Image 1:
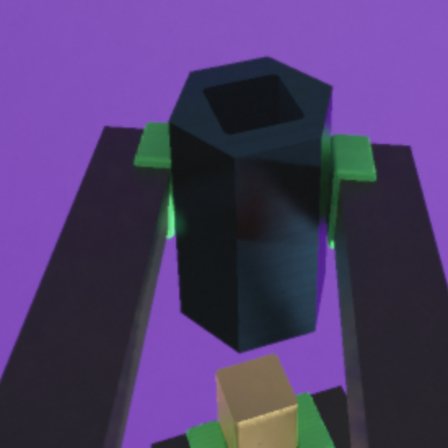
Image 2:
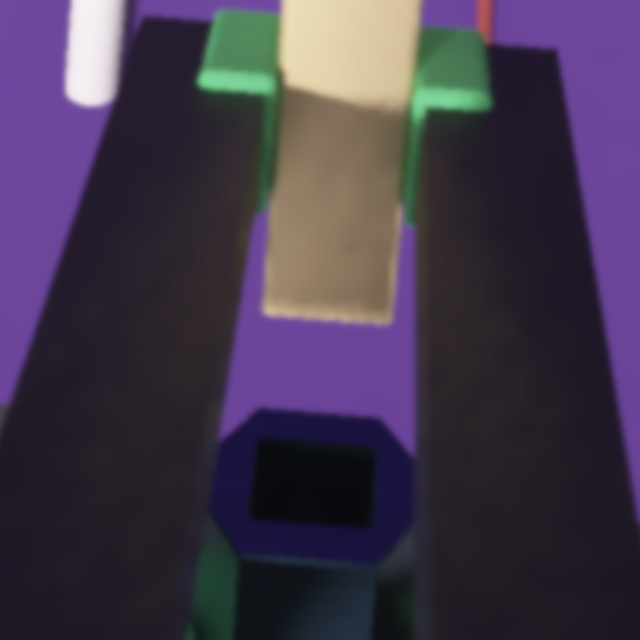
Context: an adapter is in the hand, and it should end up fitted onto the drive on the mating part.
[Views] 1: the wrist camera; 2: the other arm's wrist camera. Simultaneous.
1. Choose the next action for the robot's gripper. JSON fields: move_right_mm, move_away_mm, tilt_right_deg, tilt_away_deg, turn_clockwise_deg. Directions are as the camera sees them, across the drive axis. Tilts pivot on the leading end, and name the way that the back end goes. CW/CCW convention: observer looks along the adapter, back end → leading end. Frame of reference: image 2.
{"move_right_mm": 0.0, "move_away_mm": -0.2, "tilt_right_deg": 0, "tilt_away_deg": 0, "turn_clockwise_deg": 0}
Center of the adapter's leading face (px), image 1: [254, 293]
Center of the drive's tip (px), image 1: [256, 386]
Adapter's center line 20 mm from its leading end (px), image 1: [253, 208]
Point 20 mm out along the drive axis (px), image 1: [255, 311]
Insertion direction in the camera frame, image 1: [0.00, 0.87, 0.50]
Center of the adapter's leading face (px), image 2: [313, 481]
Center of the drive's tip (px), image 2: [329, 282]
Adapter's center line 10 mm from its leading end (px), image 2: [307, 558]
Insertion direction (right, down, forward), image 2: [0.07, -0.94, -0.34]
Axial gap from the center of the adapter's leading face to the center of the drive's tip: 2.4 cm
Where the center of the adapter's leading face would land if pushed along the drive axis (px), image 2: [329, 281]
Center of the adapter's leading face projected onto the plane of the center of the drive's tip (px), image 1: [255, 386]
